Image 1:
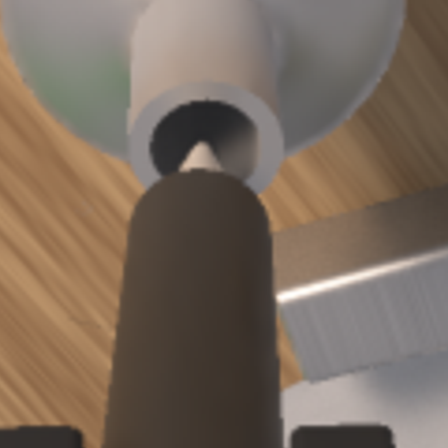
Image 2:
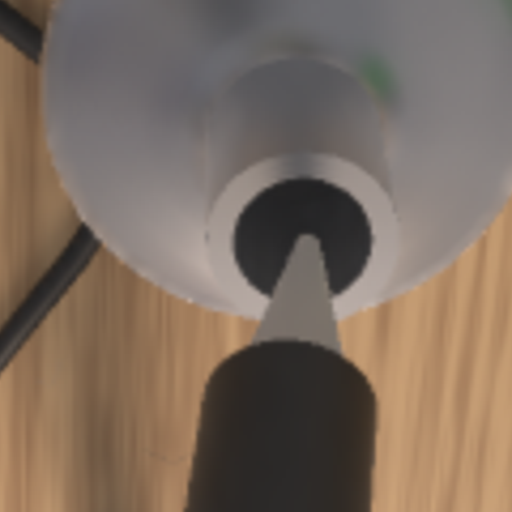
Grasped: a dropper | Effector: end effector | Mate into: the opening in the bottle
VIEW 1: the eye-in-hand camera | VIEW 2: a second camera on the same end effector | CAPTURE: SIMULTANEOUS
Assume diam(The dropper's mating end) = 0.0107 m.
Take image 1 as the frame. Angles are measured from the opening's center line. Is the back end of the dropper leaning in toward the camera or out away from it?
toward

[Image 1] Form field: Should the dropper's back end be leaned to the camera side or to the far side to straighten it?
The back end should be leaned 11° to the far side.
